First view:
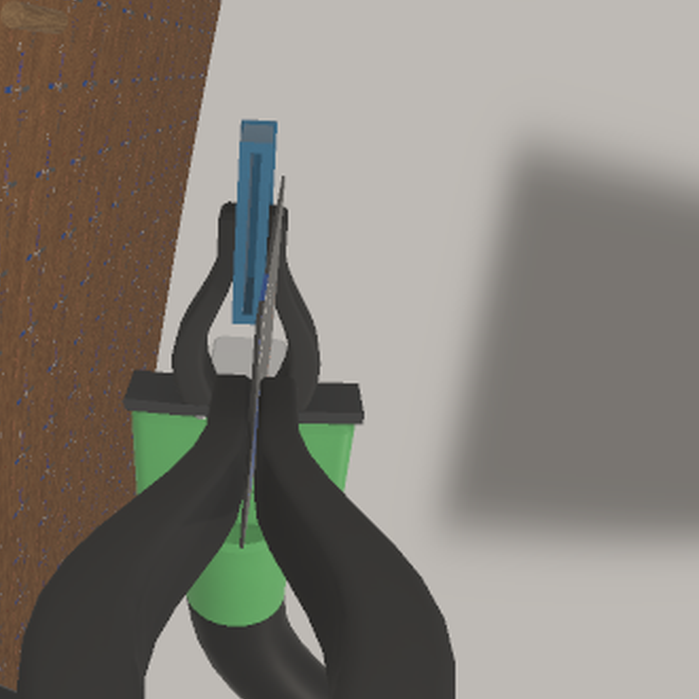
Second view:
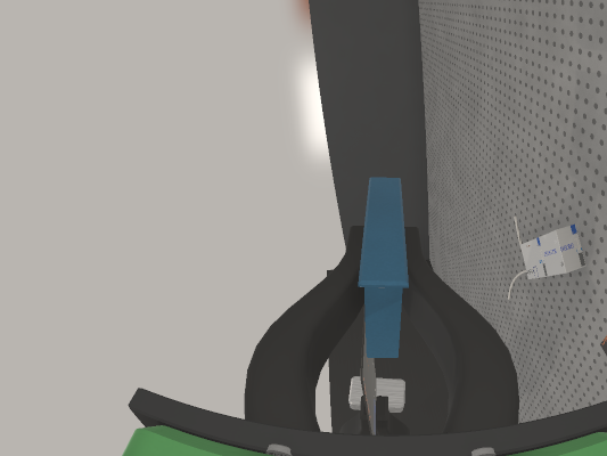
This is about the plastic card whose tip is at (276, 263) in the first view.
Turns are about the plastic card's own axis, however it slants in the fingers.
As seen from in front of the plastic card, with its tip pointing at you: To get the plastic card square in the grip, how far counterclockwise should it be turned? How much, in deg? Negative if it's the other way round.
-1
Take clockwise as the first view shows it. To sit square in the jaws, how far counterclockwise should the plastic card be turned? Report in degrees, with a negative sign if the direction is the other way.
1
